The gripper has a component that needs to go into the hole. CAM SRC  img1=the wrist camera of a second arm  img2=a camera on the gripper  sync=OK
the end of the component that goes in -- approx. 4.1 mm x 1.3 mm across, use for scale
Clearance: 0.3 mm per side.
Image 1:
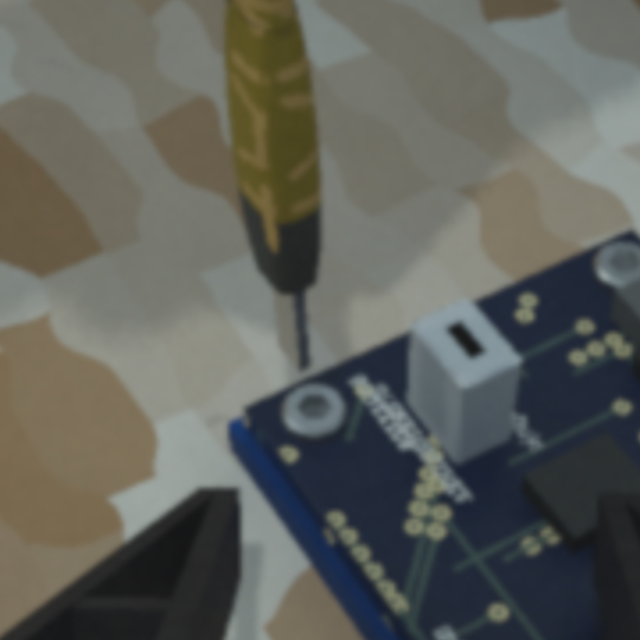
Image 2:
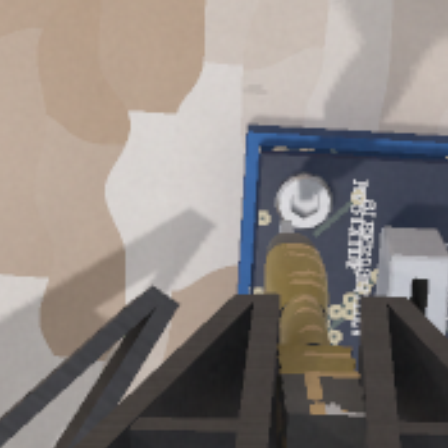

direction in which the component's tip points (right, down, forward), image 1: [0.01, 0.60, 0.80]
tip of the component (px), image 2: (284, 237)

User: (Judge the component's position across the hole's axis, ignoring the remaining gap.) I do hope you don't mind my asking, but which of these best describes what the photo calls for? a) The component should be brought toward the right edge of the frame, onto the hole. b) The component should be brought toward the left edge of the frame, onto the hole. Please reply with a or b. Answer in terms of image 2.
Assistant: a

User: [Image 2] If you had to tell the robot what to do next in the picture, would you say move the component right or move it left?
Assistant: I'd say move it right.
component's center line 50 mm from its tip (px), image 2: (307, 362)
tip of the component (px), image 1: (294, 357)
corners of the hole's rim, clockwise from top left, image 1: (444, 327), (460, 320), (486, 351), (471, 359)
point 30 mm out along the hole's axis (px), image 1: (486, 101)

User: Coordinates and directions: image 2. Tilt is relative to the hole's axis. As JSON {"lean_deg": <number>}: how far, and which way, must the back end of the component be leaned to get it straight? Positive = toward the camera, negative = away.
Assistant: {"lean_deg": -3.1}
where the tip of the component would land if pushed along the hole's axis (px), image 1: (294, 359)
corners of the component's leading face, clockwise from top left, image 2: (279, 219), (291, 219), (289, 256), (278, 255)
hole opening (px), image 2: (418, 299)
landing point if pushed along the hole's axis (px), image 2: (284, 237)
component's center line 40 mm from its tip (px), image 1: (261, 4)

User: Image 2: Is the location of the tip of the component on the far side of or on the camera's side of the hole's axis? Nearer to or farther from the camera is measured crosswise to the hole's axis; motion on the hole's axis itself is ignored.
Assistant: camera's side
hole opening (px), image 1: (465, 339)
